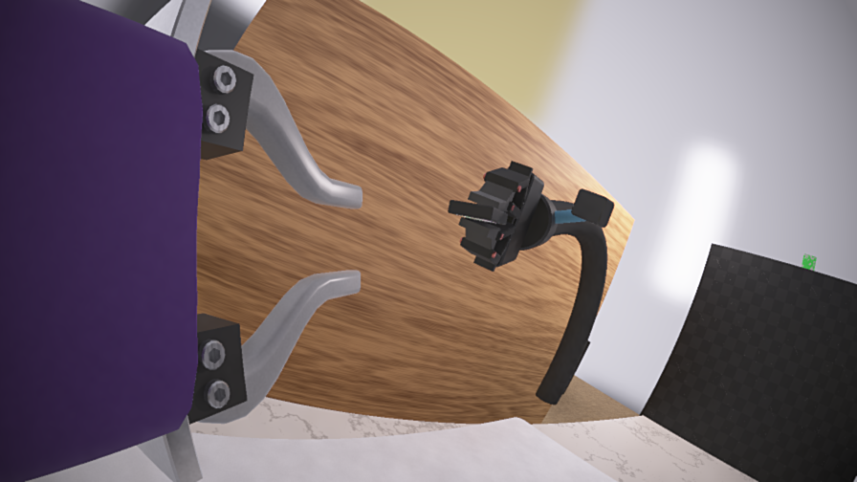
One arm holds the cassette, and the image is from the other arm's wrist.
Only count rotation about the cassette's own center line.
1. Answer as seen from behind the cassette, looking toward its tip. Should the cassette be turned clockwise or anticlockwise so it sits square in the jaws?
Anticlockwise

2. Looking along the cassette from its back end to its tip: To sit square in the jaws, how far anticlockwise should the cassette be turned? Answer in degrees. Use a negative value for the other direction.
11.6

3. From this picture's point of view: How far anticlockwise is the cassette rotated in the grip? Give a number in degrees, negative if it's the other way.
11.6

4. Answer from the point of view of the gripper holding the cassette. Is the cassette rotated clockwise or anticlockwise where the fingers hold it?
Clockwise
